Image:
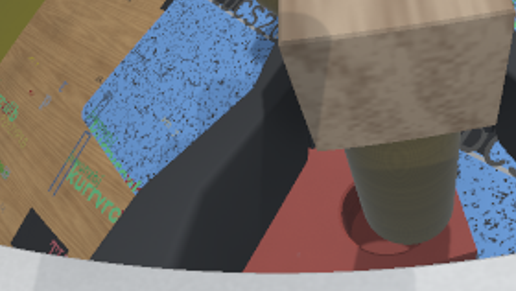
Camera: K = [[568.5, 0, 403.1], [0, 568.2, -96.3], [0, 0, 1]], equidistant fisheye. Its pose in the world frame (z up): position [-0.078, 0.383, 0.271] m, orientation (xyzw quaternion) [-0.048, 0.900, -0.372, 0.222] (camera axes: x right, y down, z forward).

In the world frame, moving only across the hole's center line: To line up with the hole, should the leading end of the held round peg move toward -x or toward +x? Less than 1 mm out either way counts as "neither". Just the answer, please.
+x
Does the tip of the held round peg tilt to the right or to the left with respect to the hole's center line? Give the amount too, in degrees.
1 degree left
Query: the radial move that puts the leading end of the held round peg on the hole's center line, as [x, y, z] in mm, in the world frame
[8.1, 0.8, 2.4]
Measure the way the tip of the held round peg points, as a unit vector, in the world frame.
[0.30, 0.12, -0.94]
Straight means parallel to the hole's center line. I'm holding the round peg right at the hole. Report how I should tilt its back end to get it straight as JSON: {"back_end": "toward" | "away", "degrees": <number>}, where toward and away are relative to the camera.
{"back_end": "away", "degrees": 3}
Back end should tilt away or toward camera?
away
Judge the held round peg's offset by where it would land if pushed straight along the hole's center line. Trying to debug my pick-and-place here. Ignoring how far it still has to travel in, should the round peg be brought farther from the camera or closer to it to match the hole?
Farther
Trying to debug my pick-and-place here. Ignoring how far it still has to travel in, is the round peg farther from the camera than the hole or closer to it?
Closer
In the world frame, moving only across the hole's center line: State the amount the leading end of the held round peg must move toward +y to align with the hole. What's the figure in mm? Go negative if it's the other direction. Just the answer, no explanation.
1
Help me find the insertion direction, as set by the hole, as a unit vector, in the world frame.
[0.26, 0.15, -0.95]
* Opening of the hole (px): (387, 210)
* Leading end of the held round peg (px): (408, 202)
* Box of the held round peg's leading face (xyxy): [363, 163, 453, 244]
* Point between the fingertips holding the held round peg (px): (395, 68)
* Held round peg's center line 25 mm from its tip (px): (405, 176)
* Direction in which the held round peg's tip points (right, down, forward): [0.04, 0.77, 0.64]
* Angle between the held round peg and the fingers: 64 degrees
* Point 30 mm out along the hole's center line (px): (378, 177)
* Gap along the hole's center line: 11 mm
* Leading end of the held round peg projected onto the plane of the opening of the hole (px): (410, 213)
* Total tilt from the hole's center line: 3 degrees
